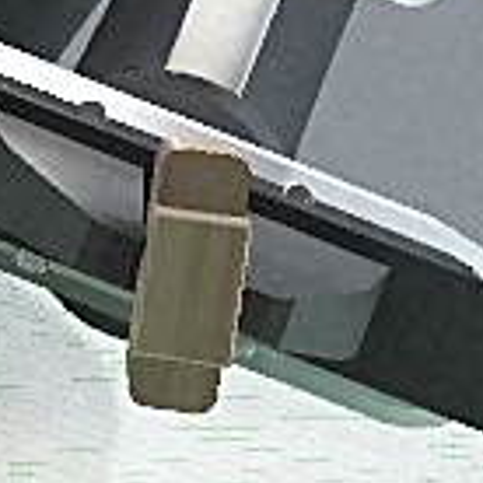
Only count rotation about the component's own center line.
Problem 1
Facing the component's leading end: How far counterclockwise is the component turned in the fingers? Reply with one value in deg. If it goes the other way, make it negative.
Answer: 13
